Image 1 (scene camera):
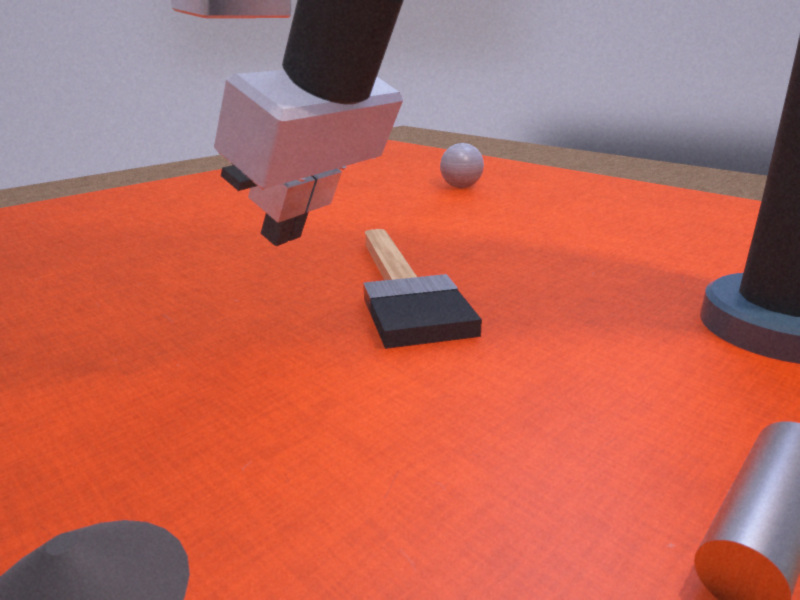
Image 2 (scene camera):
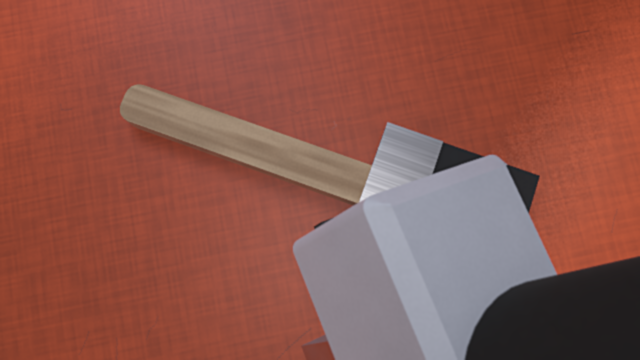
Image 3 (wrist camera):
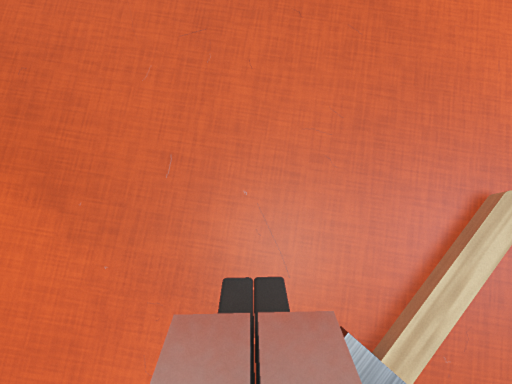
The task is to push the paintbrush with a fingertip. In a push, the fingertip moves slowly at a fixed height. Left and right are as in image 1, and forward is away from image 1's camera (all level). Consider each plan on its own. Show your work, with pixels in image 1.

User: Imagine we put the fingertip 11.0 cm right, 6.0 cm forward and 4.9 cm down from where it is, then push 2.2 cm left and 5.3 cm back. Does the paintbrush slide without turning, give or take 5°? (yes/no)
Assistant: Center of mass: [406, 287]
Path: [449, 270] to [422, 300]
Looking along the push, its line passes 1.8 cm left of the center of mass.
Pushing on the left turns it clockwise.
Answer: no

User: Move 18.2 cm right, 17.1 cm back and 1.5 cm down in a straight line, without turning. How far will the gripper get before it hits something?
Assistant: Path of the gripper's tip: [280, 234] to [701, 420]
Height above the table: 5.6 cm to 4.1 cm
Nothing is in the way.
Answer: All the way
